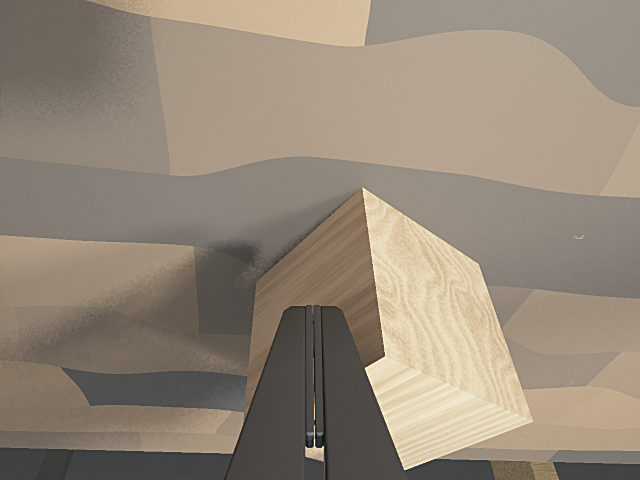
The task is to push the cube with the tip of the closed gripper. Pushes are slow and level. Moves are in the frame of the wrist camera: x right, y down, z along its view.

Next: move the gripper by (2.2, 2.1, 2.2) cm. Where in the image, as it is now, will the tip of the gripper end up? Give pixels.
(390, 373)

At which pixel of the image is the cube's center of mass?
(374, 341)

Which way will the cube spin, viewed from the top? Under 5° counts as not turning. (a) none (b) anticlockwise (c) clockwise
c

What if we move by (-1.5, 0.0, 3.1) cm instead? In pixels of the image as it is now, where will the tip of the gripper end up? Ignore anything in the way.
(266, 296)

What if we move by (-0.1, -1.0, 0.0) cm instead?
(310, 272)

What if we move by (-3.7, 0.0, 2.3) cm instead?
(184, 300)

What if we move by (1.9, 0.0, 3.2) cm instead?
(376, 296)
